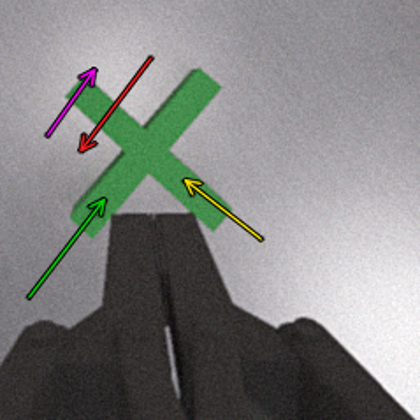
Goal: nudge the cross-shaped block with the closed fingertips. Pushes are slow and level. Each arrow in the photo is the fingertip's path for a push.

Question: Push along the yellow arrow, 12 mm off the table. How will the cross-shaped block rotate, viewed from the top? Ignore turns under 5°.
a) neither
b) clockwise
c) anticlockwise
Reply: a
